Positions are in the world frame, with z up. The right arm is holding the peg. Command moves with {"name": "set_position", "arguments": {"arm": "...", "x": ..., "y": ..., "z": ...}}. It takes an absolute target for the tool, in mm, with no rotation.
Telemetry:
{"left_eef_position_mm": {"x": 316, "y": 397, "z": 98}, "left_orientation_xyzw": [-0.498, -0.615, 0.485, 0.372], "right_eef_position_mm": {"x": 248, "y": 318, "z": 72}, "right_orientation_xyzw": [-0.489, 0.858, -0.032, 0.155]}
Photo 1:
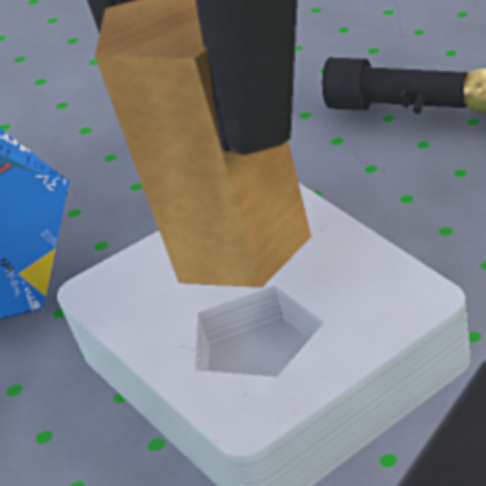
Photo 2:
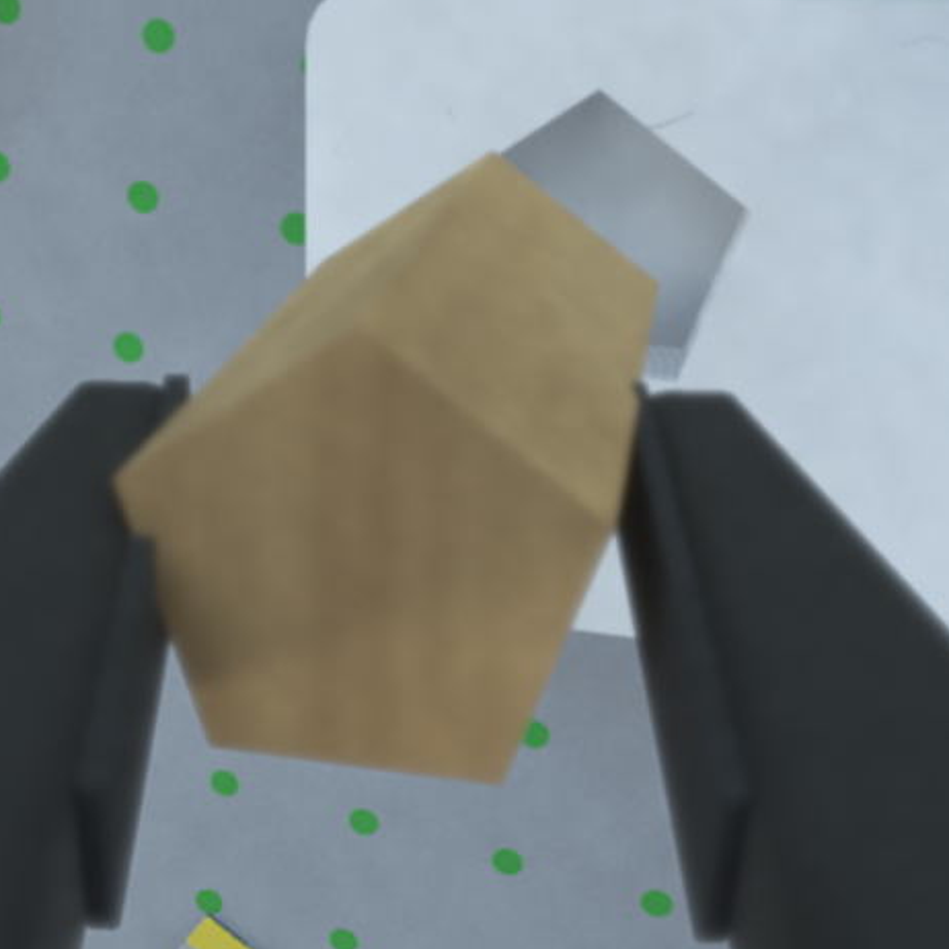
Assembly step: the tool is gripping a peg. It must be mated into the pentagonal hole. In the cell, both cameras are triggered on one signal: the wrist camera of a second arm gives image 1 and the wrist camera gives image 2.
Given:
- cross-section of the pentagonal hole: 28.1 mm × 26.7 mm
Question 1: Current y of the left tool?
397

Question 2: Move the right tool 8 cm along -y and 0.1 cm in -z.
{"name": "set_position", "arguments": {"arm": "right", "x": 248, "y": 238, "z": 71}}
